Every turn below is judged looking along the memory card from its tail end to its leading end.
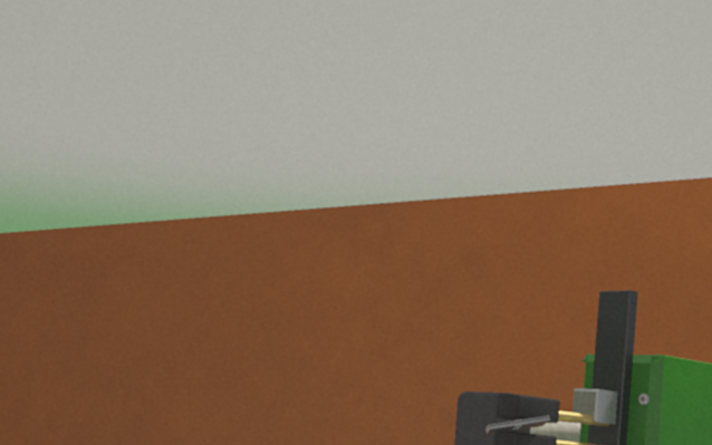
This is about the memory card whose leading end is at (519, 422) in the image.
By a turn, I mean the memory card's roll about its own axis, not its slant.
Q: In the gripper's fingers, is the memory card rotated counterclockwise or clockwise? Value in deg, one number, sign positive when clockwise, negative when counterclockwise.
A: 14

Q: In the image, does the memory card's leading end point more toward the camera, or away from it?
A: Toward
